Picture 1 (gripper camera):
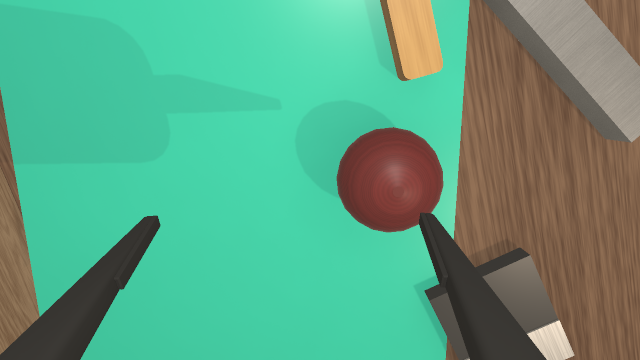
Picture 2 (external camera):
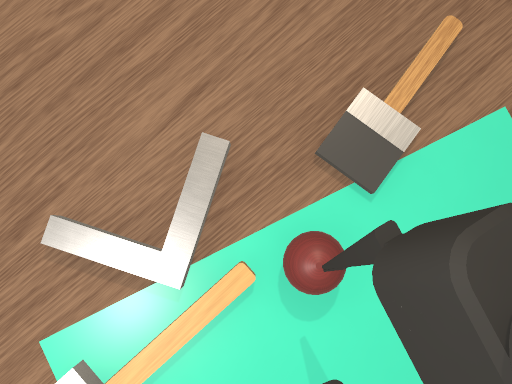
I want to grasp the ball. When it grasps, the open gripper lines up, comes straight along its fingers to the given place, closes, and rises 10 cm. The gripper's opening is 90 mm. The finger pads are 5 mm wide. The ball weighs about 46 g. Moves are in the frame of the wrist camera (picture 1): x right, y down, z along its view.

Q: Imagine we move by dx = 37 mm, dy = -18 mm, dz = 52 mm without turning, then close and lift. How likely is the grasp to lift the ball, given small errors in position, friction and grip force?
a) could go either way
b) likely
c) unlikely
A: a

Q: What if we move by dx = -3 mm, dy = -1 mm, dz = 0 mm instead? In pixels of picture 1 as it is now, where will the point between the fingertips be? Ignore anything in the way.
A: (280, 216)

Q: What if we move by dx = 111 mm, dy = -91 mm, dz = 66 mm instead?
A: (512, 30)

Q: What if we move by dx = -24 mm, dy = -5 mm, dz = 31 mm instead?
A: (237, 199)

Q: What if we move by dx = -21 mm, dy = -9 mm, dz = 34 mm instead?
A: (246, 189)

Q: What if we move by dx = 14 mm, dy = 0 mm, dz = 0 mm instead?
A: (330, 218)

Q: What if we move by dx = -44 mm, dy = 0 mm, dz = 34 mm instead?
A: (193, 210)

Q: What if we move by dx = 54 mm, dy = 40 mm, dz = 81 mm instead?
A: (397, 275)
